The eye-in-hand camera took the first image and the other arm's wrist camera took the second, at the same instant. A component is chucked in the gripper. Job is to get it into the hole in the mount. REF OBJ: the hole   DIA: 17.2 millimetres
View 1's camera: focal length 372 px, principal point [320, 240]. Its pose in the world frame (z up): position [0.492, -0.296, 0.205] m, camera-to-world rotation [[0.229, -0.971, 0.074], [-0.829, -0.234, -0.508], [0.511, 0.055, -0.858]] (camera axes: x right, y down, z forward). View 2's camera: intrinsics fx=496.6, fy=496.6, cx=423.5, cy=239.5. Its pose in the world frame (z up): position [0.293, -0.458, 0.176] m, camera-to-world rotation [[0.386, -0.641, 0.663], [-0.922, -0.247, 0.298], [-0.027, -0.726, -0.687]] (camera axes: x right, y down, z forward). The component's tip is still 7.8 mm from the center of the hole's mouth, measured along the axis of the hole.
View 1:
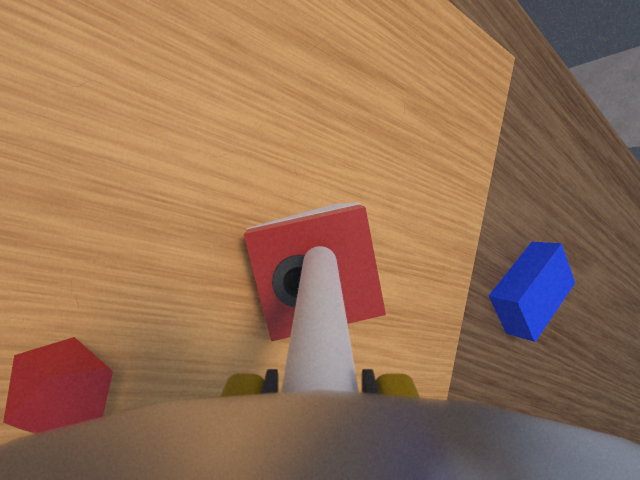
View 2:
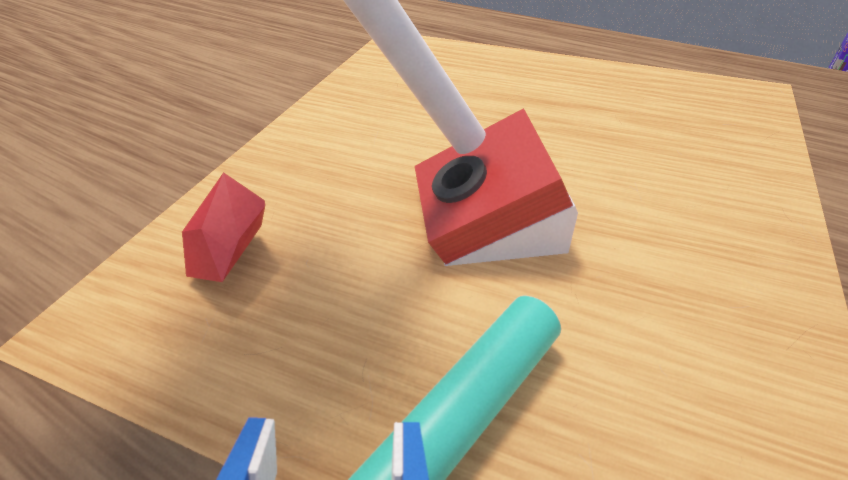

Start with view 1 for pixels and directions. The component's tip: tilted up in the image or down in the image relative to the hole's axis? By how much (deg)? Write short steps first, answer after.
Tip at [320, 262]
50 mm back along its center line: [320, 297]
If it were straight, that would be at [329, 293]
The difference has a component of 3.4 px down in the image
At about 2.55 px/mm, that's 3.4 / 2.55 = 1.3 mm
Its rear end leans asin(1.3 / 50) = 1° that way, so its tip points up in the image
Answer: Up, 1 degree

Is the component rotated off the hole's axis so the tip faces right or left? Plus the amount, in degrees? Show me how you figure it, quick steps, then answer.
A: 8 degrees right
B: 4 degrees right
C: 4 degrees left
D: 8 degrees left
Tip at [320, 262]
50 mm back along its center line: [320, 297]
If it were straight, that would be at [329, 293]
The difference has a component of 9.8 px left
At about 2.65 px/mm, that's 9.8 / 2.65 = 3.7 mm
Its rear end leans asin(3.7 / 50) = 4° that way, so its tip points right
Answer: B

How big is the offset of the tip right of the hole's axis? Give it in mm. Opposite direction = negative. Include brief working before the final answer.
Tip at [320, 262], hole at [299, 282]
Gap along the axis ≈ 7.8 mm
Pushed straight in, it lands at [318, 259]
Its miss has a component of 19.9 px right
Scale that way ≈ 1.88 px/mm
Offset = 19.9 / 1.88 = 10.6 mm
Answer: 10.6

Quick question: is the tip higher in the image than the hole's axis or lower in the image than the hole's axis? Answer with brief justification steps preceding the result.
Tip at [320, 262], hole at [299, 282]
Gap along the axis ≈ 7.8 mm
Pushed straight in, it lands at [318, 259]
Its miss has a component of 22.9 px up in the image
Scale that way ≈ 1.83 px/mm
Offset = 22.9 / 1.83 = 12.5 mm
Answer: Higher
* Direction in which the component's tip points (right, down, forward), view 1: [0.00, -0.20, 0.98]
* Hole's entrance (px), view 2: [456, 175]
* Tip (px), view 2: [470, 140]
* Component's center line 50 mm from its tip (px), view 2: [413, 60]
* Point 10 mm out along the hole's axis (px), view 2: [447, 161]
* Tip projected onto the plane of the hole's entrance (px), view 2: [476, 152]

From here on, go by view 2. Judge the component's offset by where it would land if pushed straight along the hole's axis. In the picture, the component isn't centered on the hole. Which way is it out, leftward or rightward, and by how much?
Rightward, 14.2 mm
